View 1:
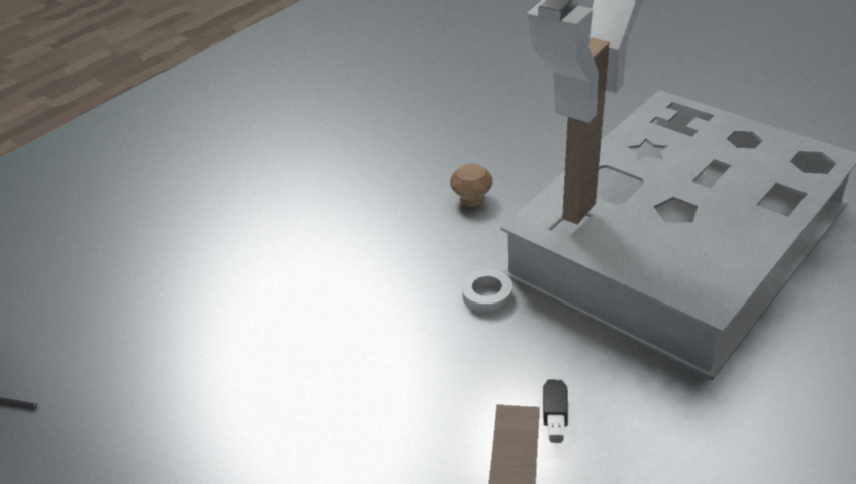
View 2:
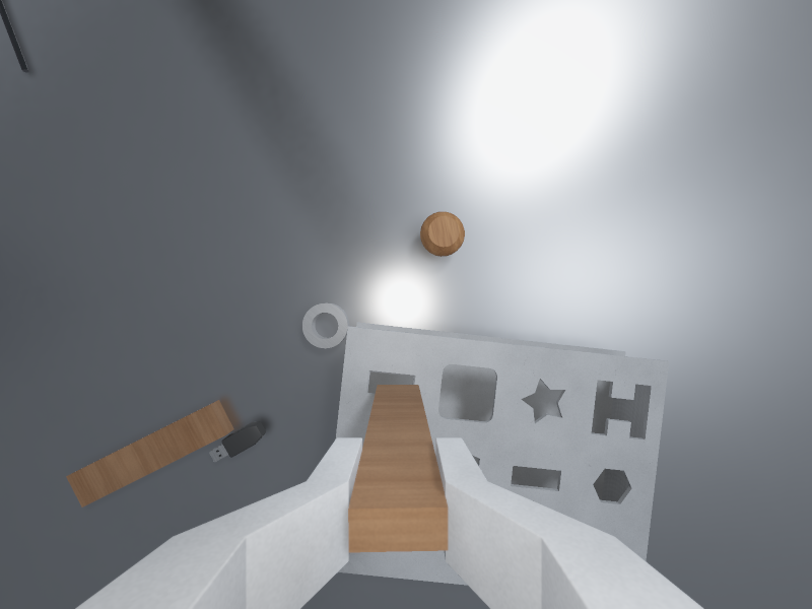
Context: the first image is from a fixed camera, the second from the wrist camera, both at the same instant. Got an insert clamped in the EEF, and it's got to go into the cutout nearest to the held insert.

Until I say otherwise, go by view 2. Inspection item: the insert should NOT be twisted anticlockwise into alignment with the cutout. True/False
True

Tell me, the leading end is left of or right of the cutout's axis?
right

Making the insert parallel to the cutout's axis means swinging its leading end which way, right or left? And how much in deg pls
1° right

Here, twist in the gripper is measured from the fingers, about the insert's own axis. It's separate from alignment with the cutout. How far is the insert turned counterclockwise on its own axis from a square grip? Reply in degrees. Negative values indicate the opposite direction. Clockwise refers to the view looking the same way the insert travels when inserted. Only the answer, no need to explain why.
0

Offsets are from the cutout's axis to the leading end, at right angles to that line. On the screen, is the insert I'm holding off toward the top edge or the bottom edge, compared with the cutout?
bottom

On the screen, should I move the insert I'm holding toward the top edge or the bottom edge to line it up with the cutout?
top
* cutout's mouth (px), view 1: (570, 221)
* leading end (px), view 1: (579, 211)
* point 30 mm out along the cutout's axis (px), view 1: (572, 181)
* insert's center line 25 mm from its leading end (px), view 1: (581, 177)
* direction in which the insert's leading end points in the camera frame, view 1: [0.06, 0.76, 0.65]
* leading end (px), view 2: (397, 393)
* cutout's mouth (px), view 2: (390, 385)
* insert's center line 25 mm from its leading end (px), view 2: (398, 409)
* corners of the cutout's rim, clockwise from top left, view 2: (369, 372), (413, 376), (411, 398), (367, 393)
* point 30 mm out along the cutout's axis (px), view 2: (388, 401)
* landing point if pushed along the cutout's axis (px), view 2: (398, 390)
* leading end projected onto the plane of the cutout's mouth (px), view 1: (578, 219)

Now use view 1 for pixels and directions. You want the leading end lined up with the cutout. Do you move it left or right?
left

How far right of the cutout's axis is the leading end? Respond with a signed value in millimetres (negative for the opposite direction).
+4.8

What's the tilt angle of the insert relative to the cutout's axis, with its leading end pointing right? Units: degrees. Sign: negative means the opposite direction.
-1

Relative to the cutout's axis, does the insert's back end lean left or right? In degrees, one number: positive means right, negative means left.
+1
